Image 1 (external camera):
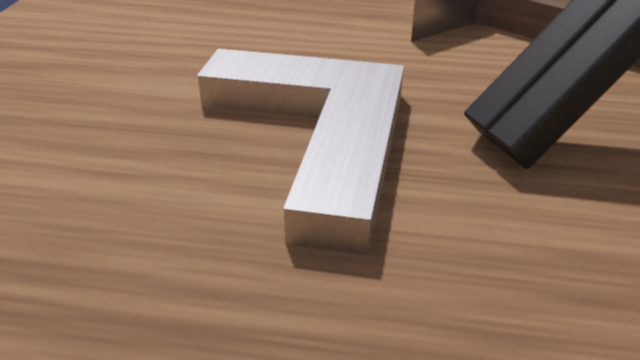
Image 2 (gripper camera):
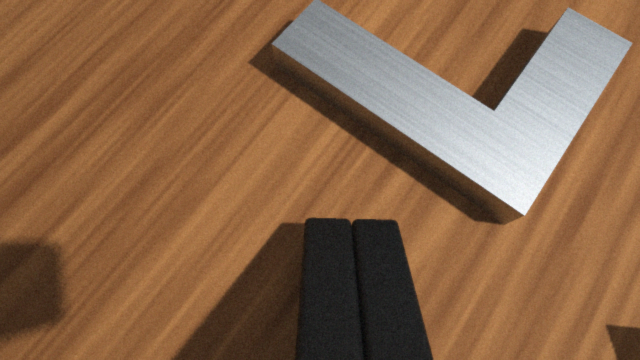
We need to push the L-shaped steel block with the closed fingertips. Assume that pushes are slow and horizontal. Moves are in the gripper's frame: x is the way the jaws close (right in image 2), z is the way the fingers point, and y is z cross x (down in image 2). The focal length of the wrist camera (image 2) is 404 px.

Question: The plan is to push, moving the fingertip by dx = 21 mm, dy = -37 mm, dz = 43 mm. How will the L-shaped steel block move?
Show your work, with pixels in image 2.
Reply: The push goes from (350, 237) to (411, 77).
In image 2, it goes mostly up.
The center of mass is at (458, 99).
The push's line passes left of the center of mass.
Pushing up, left of the center of mass, turns it clockwise.
Answer: It slides, and turns clockwise by about 20° (seen from above).

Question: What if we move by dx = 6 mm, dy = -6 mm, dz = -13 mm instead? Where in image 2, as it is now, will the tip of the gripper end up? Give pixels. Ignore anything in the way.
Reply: (377, 251)

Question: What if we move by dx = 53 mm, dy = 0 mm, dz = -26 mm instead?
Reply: (565, 306)

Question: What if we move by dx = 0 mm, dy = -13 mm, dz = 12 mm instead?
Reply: (349, 181)
